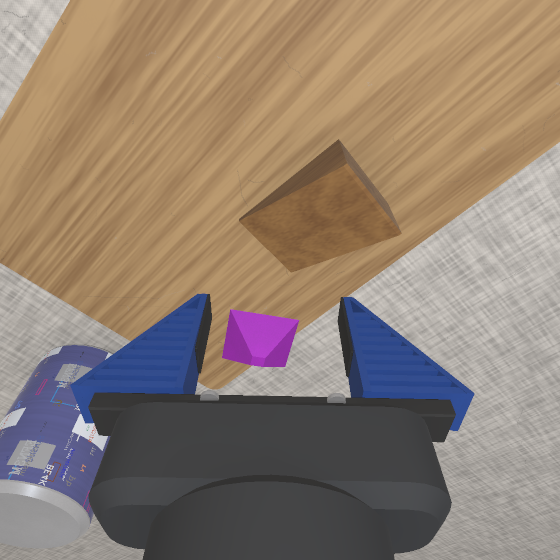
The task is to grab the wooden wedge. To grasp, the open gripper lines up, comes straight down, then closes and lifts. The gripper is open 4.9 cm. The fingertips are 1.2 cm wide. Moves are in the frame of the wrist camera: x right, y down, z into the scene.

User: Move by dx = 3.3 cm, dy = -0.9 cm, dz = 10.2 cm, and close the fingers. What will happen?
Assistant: The fingers miss it, and close on air.

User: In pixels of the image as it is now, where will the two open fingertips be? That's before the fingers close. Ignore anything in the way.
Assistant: [290, 282] and [368, 283]

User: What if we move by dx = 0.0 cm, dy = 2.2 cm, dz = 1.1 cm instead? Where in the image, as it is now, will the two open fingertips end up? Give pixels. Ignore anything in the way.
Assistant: [215, 358] and [335, 361]

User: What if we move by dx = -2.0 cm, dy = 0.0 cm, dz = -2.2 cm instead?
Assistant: [139, 310] and [287, 313]
